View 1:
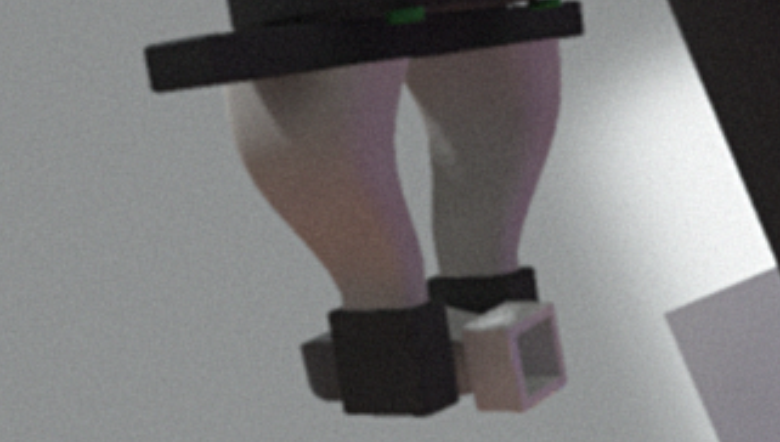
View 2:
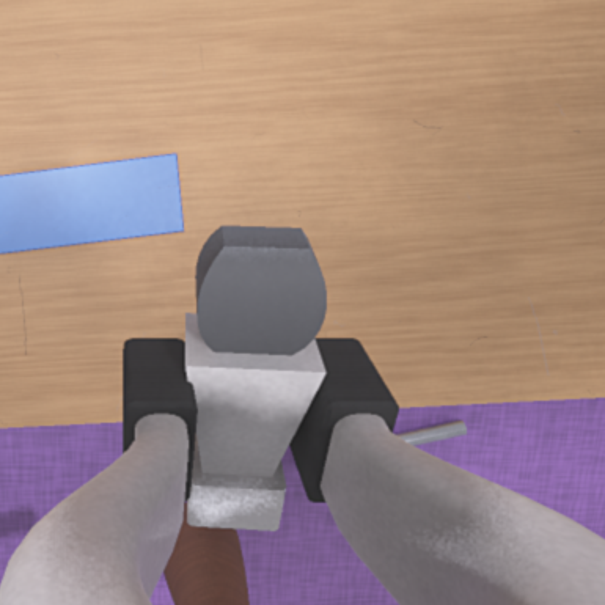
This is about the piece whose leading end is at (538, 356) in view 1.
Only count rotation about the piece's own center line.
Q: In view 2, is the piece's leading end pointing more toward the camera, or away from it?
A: away
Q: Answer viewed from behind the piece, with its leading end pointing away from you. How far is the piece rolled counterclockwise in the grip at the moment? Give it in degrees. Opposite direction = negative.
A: -5
